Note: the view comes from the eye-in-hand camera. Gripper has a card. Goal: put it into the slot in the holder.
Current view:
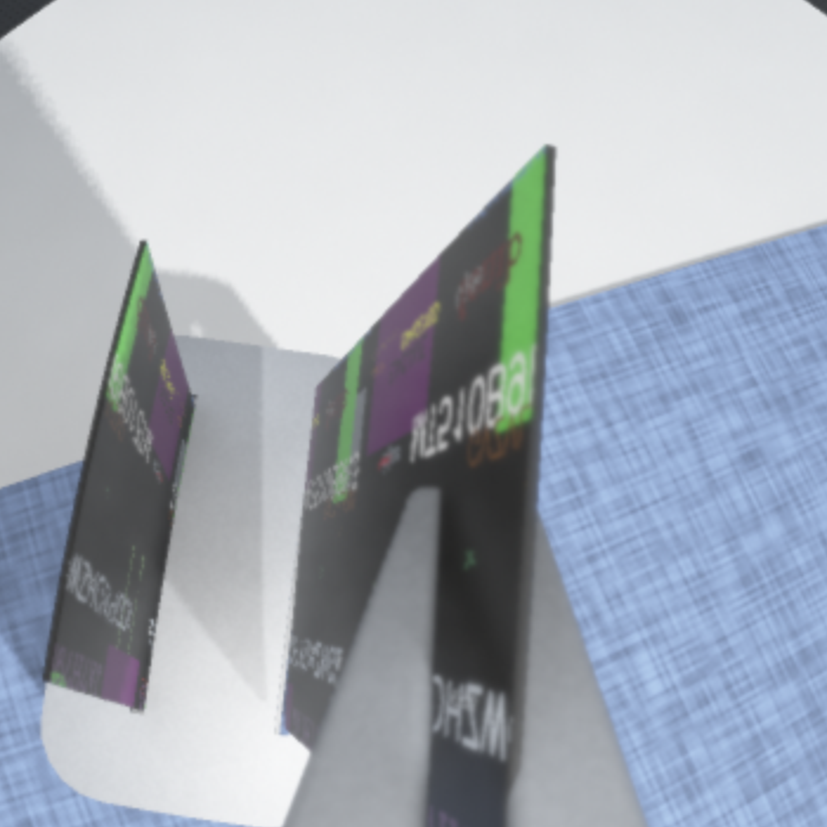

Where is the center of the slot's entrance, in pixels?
(300, 567)

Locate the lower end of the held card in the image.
(300, 556)

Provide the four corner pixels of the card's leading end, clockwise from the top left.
(314, 395), (320, 396), (290, 719), (284, 719)

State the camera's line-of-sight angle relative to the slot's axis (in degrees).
12

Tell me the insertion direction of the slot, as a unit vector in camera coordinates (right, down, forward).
[-0.18, 0.39, 0.91]

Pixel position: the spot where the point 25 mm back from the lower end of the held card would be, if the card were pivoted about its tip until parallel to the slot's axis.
(297, 514)

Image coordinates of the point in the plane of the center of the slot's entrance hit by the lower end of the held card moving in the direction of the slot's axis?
(301, 567)

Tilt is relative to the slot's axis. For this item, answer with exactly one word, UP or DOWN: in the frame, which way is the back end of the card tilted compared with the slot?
DOWN

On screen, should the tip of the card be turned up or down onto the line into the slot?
down

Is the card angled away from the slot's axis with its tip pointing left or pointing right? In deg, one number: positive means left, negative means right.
12

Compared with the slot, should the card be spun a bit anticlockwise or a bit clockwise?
clockwise

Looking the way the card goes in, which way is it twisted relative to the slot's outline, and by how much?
Counterclockwise, 3°
